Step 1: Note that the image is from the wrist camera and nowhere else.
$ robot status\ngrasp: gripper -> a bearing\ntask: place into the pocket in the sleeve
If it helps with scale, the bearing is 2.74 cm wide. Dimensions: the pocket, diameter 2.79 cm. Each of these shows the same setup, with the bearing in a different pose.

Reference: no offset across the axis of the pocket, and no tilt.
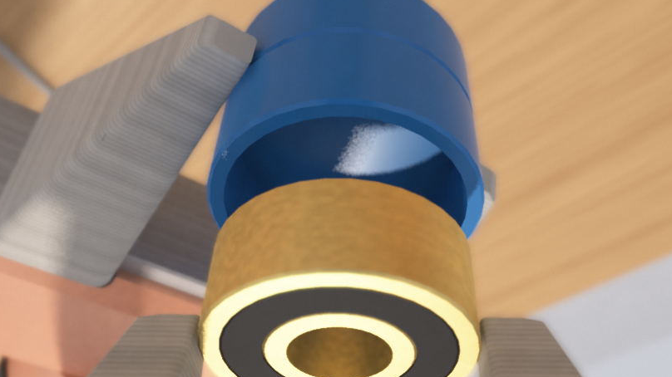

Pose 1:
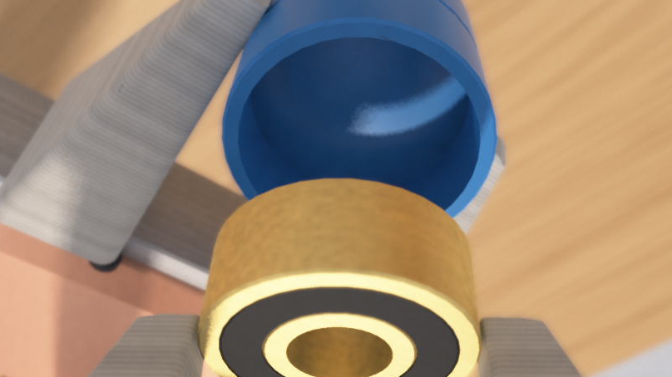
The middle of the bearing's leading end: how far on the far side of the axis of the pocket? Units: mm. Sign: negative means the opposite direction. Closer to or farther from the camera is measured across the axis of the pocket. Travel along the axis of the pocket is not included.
6
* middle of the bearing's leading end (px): (343, 268)

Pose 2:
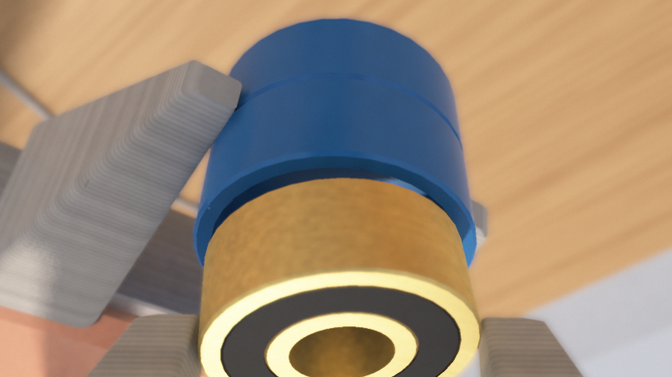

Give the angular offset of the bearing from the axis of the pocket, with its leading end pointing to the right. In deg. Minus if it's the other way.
-5

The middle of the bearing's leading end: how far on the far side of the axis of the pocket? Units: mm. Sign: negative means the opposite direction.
-2
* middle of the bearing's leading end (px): (335, 268)

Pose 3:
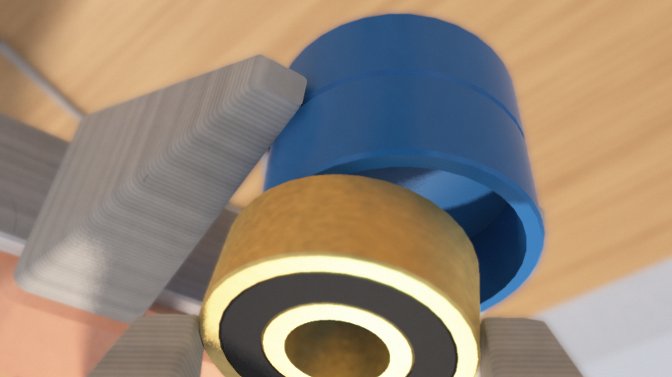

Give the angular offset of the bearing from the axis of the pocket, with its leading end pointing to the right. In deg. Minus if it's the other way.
6

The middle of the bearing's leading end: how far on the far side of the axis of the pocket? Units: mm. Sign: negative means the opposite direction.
0
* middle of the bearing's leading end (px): (350, 273)

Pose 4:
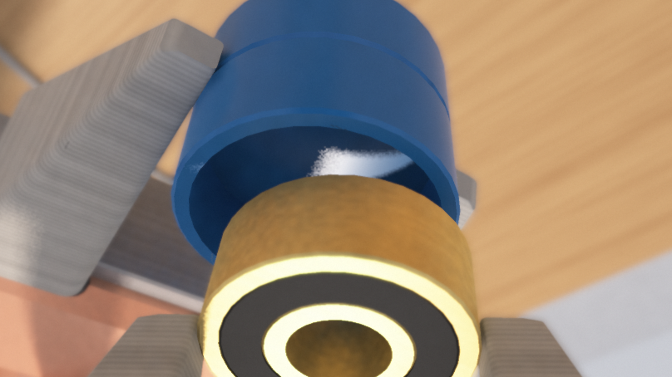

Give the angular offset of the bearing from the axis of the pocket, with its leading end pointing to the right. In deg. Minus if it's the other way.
2

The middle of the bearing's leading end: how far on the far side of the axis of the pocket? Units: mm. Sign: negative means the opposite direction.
2
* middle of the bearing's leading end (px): (345, 273)

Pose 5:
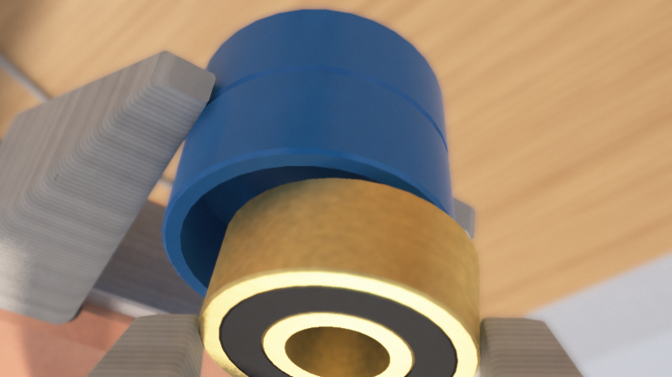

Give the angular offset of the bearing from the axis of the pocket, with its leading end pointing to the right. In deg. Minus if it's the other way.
6

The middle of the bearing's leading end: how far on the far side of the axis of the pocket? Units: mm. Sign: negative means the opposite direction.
0
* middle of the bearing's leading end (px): (350, 268)

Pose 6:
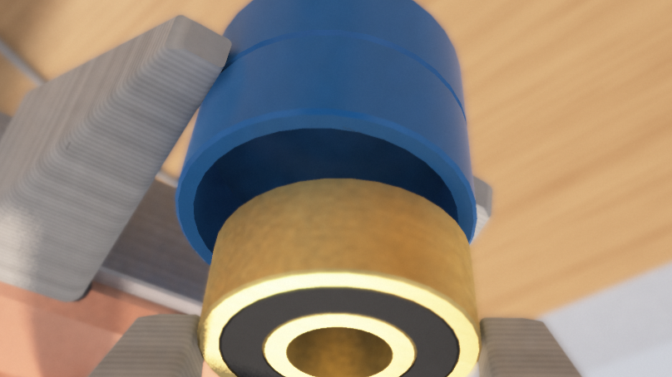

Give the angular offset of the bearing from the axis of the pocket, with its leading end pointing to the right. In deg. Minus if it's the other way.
-1

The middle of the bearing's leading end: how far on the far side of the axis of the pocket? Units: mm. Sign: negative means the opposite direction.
3
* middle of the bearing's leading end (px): (343, 268)

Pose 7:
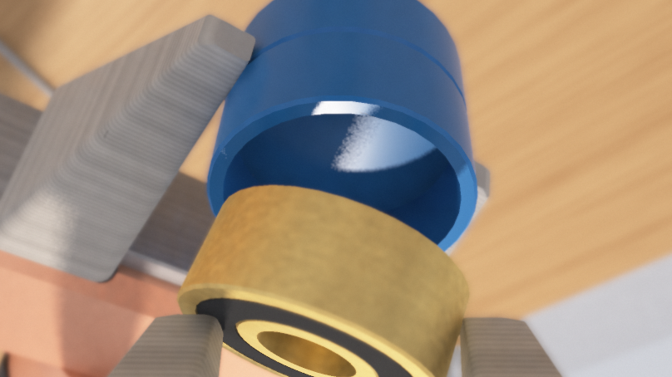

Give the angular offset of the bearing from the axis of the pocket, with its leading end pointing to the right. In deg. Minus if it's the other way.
17

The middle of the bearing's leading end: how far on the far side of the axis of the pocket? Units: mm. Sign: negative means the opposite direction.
-2
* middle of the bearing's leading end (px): (342, 262)
